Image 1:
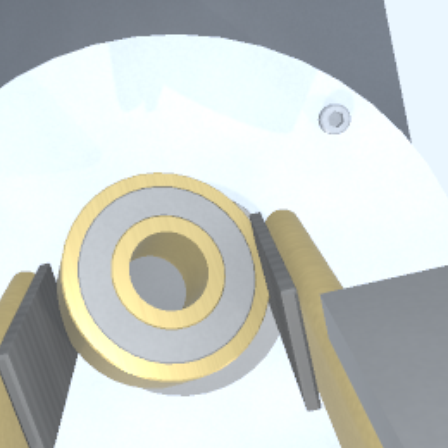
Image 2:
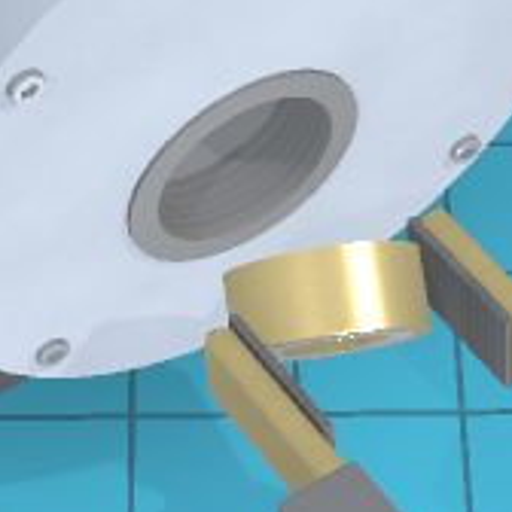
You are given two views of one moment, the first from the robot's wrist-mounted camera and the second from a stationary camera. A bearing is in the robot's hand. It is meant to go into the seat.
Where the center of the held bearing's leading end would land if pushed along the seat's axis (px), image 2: (265, 185)
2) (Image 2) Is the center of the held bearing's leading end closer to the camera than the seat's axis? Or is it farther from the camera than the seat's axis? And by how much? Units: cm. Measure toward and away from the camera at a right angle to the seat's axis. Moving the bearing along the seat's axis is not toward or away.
Farther, 0.96 cm
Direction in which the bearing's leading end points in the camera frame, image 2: [-0.15, -0.97, 0.18]
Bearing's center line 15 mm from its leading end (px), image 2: (332, 339)
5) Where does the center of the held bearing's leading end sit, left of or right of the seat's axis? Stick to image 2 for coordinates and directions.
Right
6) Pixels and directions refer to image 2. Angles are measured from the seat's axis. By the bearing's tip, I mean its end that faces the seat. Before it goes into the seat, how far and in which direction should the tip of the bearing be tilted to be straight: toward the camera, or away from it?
18° away from the camera
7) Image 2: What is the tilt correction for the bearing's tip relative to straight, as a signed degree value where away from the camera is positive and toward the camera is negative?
+18°
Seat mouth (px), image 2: (245, 170)
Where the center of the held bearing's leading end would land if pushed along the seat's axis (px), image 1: (153, 265)
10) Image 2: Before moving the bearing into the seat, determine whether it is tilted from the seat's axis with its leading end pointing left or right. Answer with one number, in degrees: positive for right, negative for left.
27
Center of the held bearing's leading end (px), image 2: (320, 261)
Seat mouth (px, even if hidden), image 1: (181, 295)
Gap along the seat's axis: 2.03 cm
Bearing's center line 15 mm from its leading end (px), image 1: (167, 272)
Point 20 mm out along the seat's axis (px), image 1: (183, 324)
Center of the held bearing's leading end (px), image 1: (151, 290)
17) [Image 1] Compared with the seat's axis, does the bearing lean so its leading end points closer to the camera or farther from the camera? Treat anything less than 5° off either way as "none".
Farther
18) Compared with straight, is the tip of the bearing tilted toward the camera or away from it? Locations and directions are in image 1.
The tip is tilted 30° away from the camera.
